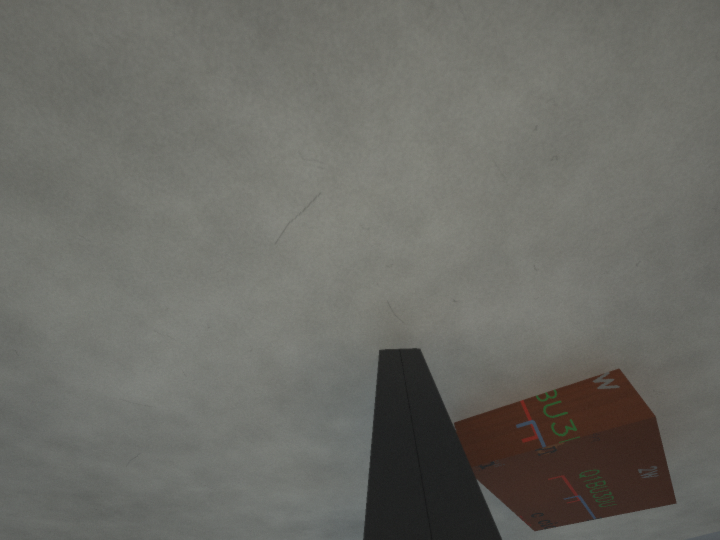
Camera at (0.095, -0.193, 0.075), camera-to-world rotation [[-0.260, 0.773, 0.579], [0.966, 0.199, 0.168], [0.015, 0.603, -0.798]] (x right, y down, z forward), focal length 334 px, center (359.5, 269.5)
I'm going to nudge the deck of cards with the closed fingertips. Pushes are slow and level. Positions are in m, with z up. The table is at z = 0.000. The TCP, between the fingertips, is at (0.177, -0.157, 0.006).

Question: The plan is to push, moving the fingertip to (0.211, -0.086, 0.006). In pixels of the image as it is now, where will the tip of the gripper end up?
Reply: (531, 436)

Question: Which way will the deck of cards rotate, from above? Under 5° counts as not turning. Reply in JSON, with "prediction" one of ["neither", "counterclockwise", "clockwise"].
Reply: {"prediction": "neither"}
